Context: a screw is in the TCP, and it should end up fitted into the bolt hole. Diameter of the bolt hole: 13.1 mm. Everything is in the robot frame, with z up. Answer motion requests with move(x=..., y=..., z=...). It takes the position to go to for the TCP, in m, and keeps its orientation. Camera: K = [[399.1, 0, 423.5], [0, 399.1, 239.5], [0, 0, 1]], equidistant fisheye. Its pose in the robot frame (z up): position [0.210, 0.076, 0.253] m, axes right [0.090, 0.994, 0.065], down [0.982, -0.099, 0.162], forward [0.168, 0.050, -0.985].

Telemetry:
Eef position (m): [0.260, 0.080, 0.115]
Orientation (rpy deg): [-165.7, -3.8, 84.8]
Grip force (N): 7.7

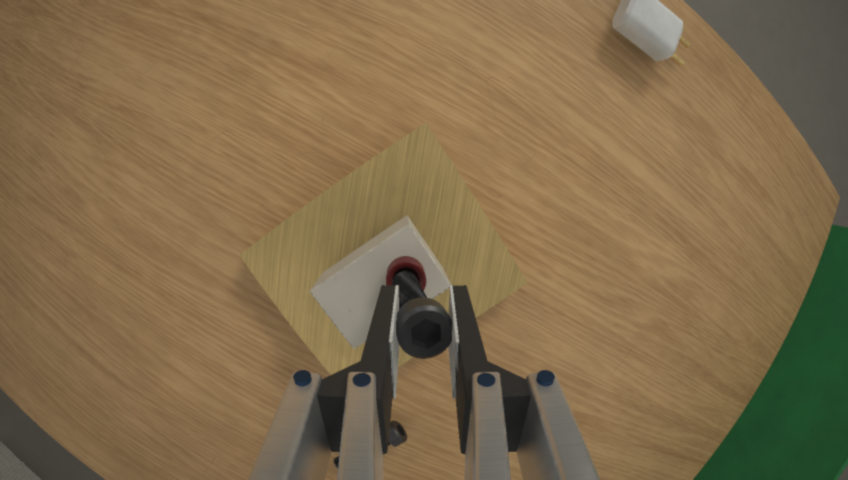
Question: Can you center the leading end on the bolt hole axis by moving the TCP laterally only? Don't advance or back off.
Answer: move(x=0.260, y=0.081, z=0.115)
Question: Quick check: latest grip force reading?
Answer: 7.7 N
